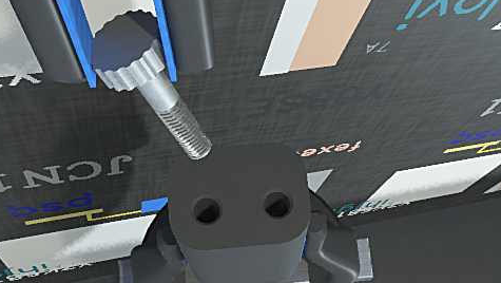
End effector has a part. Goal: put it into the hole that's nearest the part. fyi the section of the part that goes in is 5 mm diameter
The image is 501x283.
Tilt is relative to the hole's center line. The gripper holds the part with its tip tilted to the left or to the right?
The tip is tilted to the right.
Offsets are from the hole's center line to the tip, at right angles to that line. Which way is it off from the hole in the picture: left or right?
Right
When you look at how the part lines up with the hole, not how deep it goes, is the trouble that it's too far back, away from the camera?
Yes
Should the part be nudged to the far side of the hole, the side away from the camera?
No
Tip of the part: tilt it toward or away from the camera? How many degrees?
Away, 20°
